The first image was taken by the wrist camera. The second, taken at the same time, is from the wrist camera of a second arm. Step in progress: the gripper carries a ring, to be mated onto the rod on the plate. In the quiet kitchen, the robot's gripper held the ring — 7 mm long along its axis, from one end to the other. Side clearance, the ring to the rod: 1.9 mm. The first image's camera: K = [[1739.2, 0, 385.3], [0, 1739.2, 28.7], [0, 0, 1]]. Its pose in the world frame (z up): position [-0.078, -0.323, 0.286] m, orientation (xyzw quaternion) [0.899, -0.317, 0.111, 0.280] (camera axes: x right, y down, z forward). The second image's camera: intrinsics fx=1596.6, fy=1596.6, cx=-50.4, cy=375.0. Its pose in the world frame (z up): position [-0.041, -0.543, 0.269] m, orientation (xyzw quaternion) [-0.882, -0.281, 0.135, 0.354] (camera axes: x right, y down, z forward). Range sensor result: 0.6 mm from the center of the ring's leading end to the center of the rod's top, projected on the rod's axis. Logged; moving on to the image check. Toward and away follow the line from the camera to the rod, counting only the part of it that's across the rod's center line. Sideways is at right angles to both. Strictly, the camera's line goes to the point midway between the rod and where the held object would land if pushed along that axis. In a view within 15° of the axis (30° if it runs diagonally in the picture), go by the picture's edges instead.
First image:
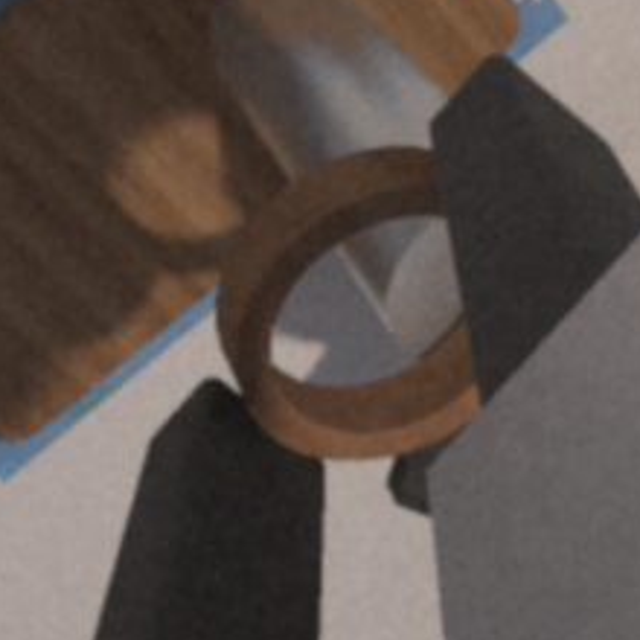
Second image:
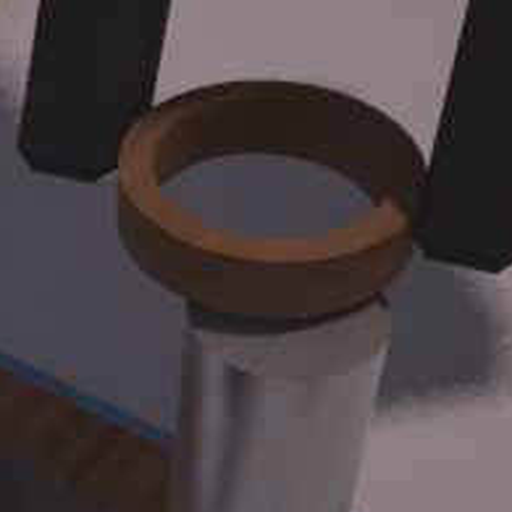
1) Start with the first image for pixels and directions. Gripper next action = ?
Shift the ring 8.4 mm to the right and 8.7 mm further from the camera. Then guide it straight on.
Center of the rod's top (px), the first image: (479, 283)
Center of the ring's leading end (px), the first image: (368, 283)
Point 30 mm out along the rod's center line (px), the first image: (635, 488)
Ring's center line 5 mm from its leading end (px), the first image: (387, 314)
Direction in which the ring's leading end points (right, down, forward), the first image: [-0.35, -0.43, 0.83]
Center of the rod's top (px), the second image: (288, 309)
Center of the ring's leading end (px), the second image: (264, 221)
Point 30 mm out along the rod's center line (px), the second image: (329, 38)
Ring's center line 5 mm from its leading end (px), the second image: (269, 181)
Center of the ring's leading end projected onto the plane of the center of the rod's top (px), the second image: (263, 226)
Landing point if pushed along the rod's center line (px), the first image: (366, 279)
